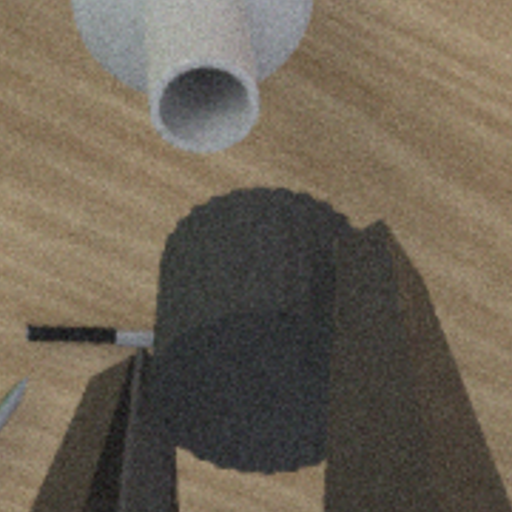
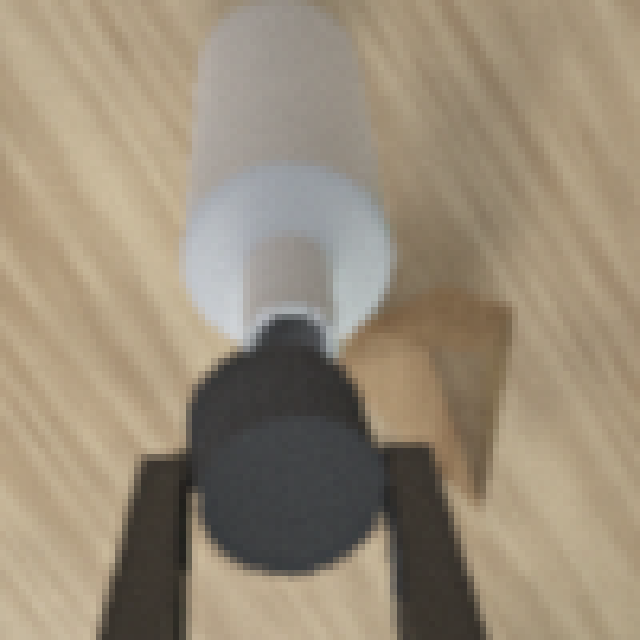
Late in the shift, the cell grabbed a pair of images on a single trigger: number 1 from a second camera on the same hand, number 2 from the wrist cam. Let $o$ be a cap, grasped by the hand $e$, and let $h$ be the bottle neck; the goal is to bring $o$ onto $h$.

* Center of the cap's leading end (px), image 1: (264, 269)
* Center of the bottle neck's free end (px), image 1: (204, 106)
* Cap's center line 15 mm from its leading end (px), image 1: (263, 392)
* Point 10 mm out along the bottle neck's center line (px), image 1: (210, 161)
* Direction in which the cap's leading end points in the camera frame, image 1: [0.01, -0.57, 0.82]
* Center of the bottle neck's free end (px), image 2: (290, 347)
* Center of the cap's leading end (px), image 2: (274, 419)
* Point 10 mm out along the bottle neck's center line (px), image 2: (292, 389)
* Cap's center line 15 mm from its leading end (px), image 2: (293, 497)
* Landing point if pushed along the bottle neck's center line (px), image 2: (272, 314)
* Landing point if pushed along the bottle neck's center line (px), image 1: (244, 127)
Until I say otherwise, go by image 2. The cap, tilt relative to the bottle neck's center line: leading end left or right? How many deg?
Left, 6.3°
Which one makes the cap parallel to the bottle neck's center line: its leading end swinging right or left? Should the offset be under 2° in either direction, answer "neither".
Right
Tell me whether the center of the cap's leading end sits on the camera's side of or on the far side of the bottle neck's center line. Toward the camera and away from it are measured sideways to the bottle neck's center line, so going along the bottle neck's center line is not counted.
Camera's side
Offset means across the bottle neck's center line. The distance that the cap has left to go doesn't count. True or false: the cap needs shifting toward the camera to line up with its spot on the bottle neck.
False
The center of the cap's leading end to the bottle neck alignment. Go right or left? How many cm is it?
Right, 0.20 cm
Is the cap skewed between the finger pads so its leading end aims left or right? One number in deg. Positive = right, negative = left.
-6.3
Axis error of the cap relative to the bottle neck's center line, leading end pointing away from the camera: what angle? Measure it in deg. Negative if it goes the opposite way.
0.6
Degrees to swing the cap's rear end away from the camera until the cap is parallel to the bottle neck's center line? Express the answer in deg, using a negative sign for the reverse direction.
0.6
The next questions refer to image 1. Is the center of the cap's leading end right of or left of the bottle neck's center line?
Right
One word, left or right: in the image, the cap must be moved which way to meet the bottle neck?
left
